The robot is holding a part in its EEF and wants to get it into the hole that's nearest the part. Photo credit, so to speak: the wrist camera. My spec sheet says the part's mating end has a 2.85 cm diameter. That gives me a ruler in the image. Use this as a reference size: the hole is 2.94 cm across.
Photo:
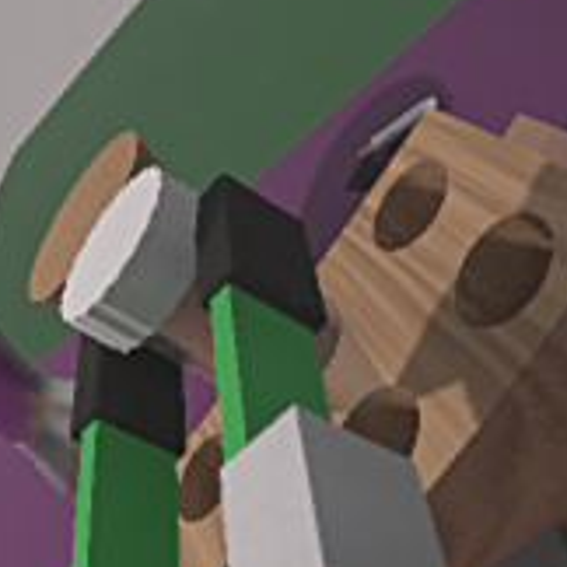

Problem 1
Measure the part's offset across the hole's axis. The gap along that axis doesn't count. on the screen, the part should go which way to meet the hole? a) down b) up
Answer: a
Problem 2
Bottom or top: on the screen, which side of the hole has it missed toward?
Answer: top
